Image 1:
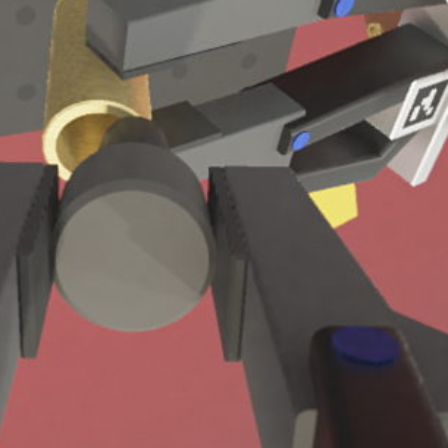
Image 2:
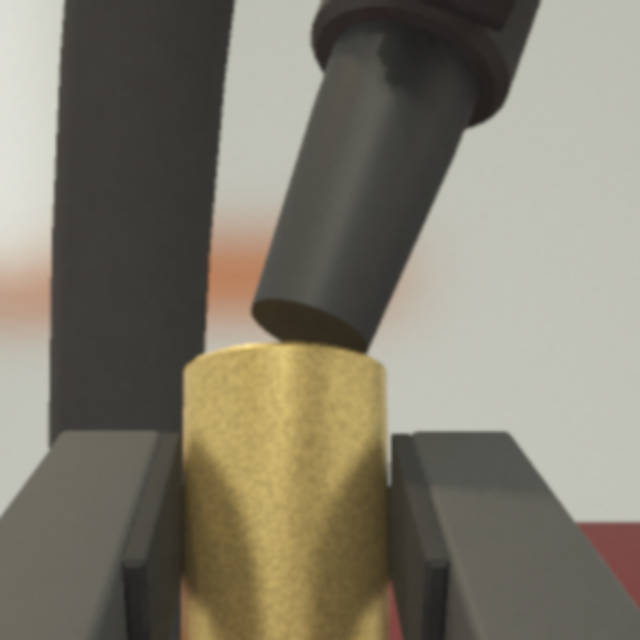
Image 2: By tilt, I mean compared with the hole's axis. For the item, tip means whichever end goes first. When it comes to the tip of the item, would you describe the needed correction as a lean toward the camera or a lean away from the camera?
Away
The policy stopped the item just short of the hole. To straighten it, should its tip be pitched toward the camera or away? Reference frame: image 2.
Its tip should be pitched away from the camera.
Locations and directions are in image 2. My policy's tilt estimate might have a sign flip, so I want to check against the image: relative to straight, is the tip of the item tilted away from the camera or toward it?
The tip is tilted toward the camera.
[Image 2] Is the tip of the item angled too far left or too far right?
Too far left
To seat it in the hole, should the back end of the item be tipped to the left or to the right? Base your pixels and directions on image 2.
left
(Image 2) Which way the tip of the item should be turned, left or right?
It should be turned to the right.
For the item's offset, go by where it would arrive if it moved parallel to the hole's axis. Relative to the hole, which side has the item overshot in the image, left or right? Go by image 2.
Right
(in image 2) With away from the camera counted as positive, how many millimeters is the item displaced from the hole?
-6 mm
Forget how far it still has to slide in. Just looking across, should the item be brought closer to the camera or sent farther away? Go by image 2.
farther away
